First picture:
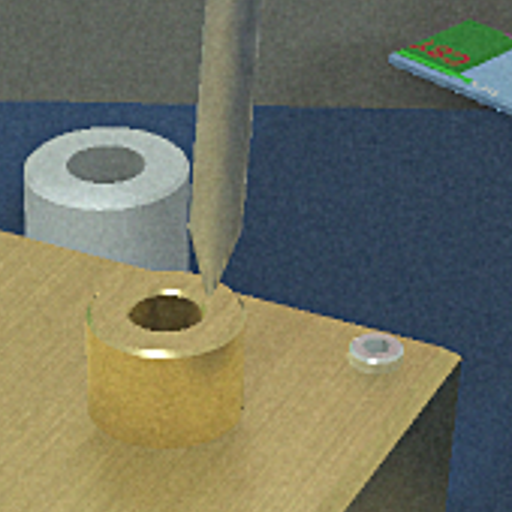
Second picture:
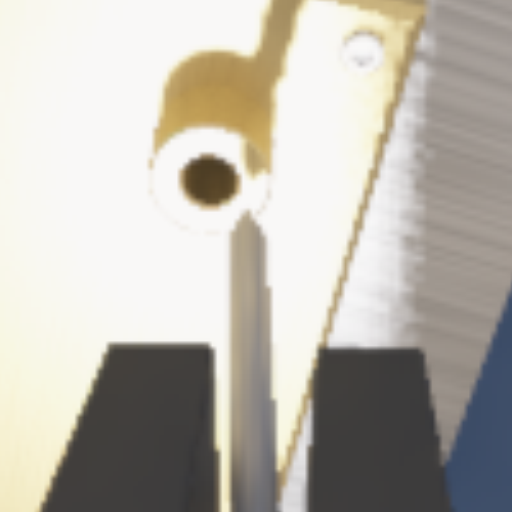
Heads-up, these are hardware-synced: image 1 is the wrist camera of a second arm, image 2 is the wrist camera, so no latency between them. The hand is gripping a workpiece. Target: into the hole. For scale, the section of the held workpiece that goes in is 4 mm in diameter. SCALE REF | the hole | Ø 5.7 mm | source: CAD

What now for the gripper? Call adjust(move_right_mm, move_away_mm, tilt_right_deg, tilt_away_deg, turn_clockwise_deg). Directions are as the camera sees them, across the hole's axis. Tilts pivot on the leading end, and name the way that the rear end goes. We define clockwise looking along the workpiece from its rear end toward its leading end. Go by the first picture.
adjust(-3.4, 2.4, -3, 1, 0)
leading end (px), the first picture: [209, 294]
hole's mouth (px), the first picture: [165, 309]
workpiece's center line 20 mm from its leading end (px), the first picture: [229, 59]
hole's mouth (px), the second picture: [209, 182]
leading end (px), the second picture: [246, 210]
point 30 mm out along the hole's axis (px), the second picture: [189, 348]
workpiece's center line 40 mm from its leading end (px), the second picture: [253, 455]
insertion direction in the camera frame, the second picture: [0.00, -0.61, 0.79]
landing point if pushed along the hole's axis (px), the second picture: [247, 196]
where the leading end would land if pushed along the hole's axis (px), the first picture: [208, 326]
